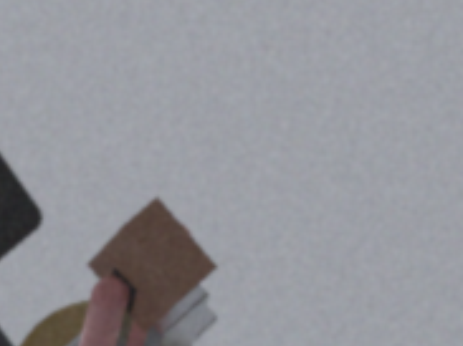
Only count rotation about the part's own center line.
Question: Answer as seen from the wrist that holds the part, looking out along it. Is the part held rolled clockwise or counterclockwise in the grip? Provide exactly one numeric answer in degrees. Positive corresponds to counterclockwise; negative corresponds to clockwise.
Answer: 0

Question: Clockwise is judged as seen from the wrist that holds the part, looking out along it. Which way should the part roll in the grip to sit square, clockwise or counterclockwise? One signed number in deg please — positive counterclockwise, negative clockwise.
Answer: 0

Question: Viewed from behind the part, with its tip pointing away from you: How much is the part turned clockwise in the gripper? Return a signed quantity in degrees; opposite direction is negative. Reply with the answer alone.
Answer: 0

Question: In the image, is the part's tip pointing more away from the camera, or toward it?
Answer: toward
